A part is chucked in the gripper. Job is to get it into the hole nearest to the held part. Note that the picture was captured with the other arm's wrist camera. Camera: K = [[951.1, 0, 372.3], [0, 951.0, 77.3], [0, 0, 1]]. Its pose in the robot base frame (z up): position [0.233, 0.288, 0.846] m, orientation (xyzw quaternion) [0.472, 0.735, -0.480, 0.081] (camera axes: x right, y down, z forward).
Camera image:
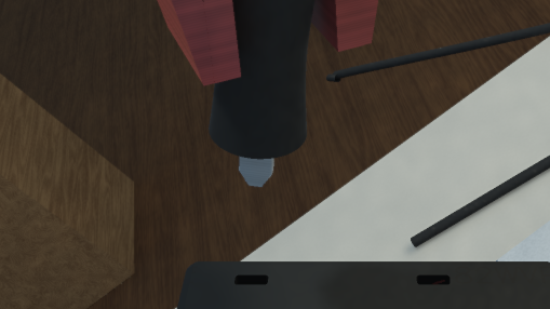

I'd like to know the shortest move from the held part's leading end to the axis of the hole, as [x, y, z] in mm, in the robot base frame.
[0.3, -1.8, 0.9]
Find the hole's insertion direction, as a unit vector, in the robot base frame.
[0.48, -0.33, -0.81]
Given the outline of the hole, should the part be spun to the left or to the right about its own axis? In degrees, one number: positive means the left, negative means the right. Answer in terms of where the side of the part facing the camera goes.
-4
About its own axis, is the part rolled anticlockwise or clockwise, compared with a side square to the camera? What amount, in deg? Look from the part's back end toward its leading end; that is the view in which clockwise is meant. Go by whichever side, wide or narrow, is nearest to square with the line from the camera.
Clockwise, 8°
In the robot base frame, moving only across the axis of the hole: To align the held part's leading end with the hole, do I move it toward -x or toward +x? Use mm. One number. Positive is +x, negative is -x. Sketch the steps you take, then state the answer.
Move to the right ≈ -1.6 mm, along [-0.65, 0.49, -0.58]
Move away from the viewer ≈ 1.3 mm, along [-0.59, -0.80, -0.02]
x: -1.6 × -0.65 + 1.3 × -0.59 = 0.3 mm
So: +0.3
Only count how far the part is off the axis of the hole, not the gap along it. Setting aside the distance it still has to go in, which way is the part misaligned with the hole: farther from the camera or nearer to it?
Nearer
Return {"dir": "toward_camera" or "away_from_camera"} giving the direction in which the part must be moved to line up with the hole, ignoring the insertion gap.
{"dir": "away_from_camera"}
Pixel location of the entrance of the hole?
[251, 279]
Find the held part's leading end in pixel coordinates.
[255, 184]
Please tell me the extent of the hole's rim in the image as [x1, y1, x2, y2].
[234, 274, 268, 284]
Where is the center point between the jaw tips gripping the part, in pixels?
[267, 35]
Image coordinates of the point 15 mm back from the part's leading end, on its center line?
[260, 91]
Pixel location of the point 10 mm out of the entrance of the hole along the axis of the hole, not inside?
[246, 225]
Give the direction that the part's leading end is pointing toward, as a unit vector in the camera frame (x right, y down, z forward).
[-0.11, 0.82, 0.56]
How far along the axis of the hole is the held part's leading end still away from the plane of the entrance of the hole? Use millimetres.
17.9 mm
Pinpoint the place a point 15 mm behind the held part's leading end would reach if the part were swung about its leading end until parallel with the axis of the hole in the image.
[247, 87]
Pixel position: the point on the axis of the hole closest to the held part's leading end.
[242, 179]
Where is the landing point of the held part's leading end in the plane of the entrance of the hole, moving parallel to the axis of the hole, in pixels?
[263, 284]
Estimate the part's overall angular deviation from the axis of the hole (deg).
7°
